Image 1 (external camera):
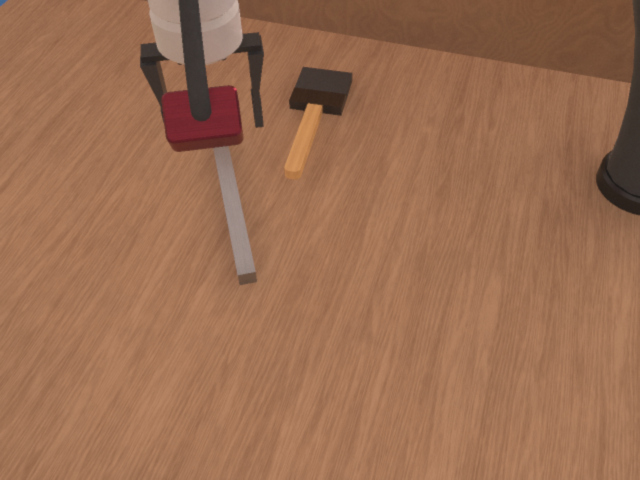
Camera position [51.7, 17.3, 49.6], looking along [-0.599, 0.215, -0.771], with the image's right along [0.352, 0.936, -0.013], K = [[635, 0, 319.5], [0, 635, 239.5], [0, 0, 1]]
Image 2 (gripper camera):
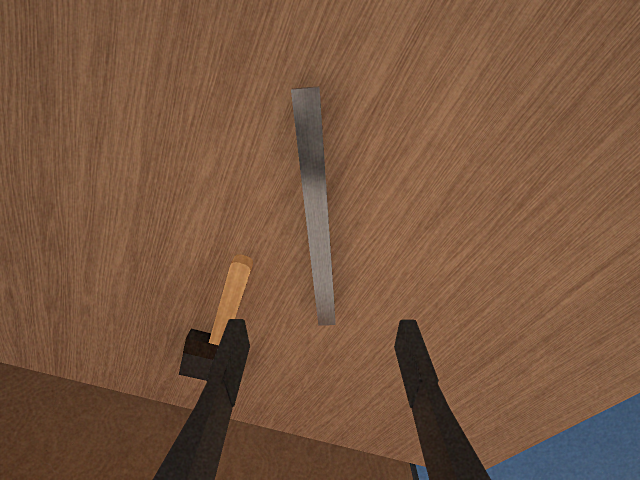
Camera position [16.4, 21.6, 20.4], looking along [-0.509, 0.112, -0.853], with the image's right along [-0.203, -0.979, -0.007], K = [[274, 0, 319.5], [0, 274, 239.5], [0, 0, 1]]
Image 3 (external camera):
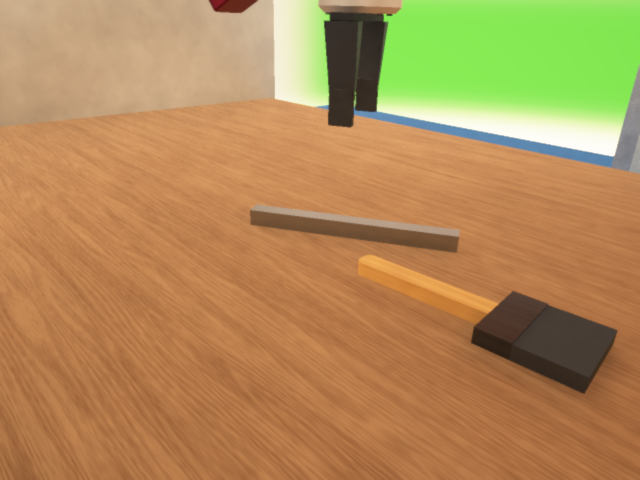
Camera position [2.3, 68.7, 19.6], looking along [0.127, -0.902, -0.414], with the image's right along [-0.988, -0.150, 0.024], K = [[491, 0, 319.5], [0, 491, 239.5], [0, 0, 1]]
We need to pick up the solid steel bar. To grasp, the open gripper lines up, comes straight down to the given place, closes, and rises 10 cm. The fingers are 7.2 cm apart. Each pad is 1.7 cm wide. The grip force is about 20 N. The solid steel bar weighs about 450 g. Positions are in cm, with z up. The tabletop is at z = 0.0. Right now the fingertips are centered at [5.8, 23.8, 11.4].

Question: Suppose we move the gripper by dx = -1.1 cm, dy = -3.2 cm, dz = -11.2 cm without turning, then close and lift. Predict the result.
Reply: A finger hits the solid steel bar on the way in.

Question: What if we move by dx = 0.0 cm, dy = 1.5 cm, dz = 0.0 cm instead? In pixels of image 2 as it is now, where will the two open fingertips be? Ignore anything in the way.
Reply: [219, 337] and [366, 337]

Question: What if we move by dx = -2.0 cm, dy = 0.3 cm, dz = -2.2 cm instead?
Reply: [263, 326] and [385, 326]
